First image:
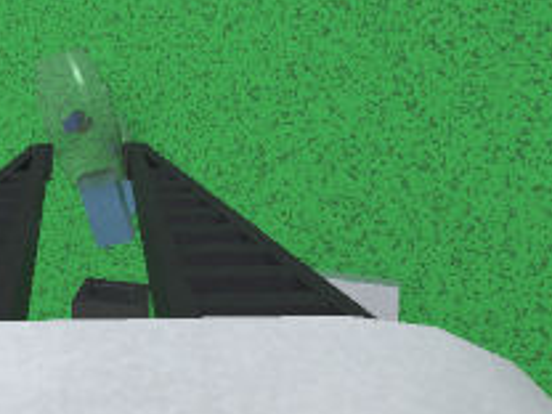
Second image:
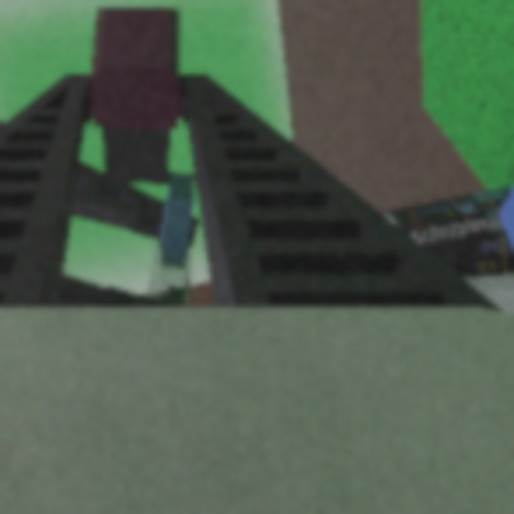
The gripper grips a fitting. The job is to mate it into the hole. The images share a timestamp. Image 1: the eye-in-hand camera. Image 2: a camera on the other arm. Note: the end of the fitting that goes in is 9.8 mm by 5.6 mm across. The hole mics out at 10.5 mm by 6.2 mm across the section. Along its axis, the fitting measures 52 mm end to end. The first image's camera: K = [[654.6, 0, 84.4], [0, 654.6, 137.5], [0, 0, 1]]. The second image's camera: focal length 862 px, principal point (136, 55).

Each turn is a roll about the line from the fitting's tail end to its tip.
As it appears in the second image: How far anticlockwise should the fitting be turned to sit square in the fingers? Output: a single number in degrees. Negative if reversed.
-13

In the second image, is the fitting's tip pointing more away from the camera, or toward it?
Toward
